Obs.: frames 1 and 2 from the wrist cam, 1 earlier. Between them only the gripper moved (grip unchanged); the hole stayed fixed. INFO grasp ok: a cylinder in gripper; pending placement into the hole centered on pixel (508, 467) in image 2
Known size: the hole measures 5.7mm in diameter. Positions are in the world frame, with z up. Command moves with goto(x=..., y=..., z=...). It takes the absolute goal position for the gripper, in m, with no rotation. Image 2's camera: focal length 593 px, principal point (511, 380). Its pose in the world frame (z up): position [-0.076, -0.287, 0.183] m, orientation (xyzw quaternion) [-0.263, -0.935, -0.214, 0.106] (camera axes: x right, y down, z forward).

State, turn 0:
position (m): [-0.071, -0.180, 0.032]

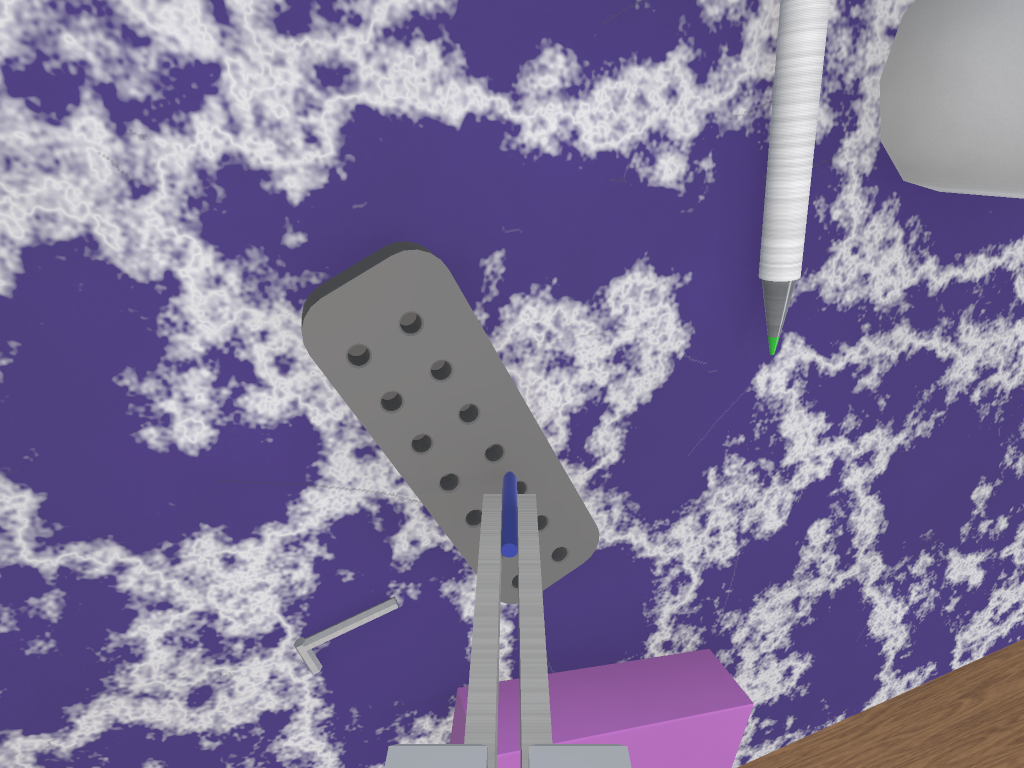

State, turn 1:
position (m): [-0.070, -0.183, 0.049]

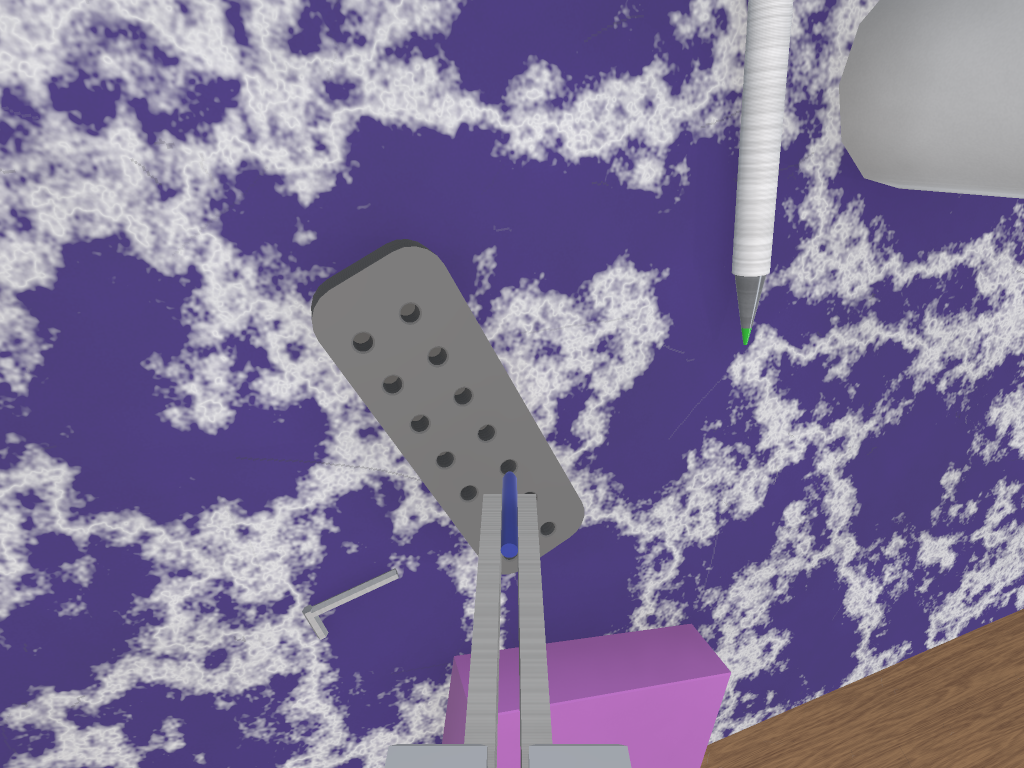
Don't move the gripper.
goto(x=-0.070, y=-0.183, z=0.049)
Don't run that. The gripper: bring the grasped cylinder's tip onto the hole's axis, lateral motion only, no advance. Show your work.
Now at [-0.070, -0.183, 0.049]
Move by [-0.001, 0.010, 0.000]
x: -0.070 - 0.001 = -0.071
y: -0.183 + 0.010 = -0.173
z: 0.049 + 0.000 = 0.049
Final answer: goto(x=-0.071, y=-0.173, z=0.049)
